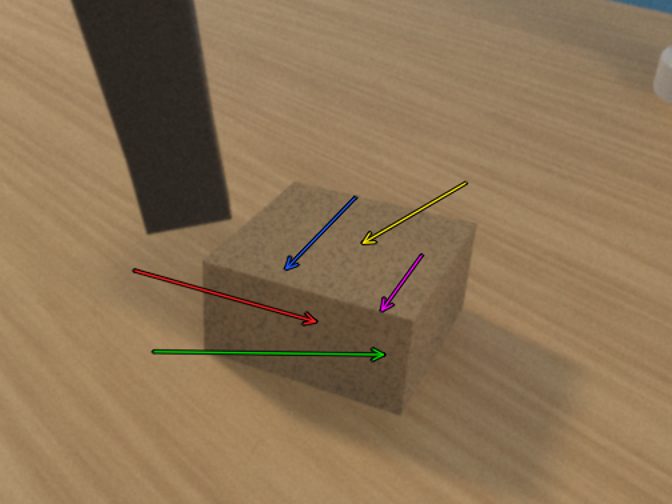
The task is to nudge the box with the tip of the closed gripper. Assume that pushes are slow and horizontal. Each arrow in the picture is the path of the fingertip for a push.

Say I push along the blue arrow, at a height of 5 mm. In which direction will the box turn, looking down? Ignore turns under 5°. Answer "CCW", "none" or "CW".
CCW
